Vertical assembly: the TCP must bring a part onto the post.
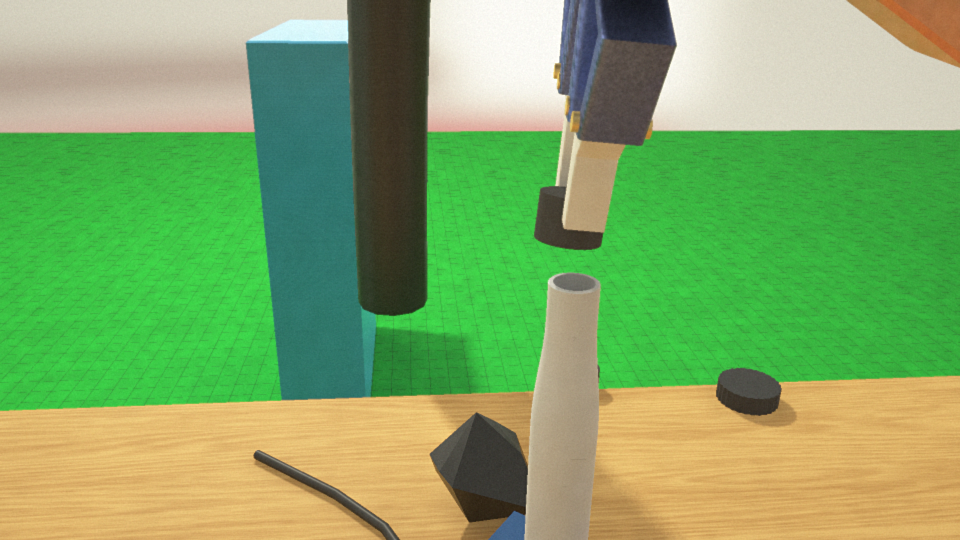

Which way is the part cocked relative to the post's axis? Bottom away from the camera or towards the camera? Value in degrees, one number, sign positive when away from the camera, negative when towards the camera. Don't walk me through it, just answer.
-6
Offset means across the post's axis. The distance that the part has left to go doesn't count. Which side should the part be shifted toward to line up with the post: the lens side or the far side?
the lens side
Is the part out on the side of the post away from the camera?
Yes
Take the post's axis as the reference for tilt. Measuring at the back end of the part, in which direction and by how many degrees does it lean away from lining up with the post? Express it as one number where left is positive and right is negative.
-5°
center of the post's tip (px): (574, 282)
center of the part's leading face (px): (567, 240)
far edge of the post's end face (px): (574, 272)
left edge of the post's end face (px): (548, 280)
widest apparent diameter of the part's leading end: 68 px
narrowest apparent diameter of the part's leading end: 16 px
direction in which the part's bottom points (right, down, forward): [-0.11, 0.95, 0.29]
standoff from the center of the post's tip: 8.6 mm
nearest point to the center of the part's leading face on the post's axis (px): (576, 252)
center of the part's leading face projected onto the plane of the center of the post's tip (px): (565, 269)
